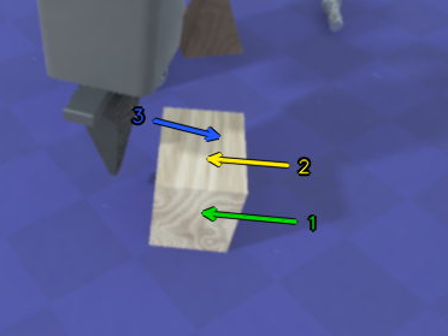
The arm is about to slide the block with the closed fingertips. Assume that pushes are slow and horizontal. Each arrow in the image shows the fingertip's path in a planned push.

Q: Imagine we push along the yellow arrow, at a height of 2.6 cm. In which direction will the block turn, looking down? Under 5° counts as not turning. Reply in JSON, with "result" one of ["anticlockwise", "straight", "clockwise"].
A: {"result": "anticlockwise"}
